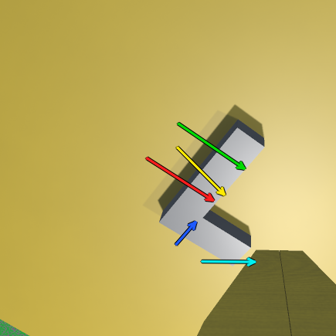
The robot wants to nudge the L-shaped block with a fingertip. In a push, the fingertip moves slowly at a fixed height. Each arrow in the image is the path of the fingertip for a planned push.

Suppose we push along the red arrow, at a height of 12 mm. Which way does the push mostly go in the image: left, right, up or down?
right

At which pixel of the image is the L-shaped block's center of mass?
[213, 199]

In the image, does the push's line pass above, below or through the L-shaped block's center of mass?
Through it

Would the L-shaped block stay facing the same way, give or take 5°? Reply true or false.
true
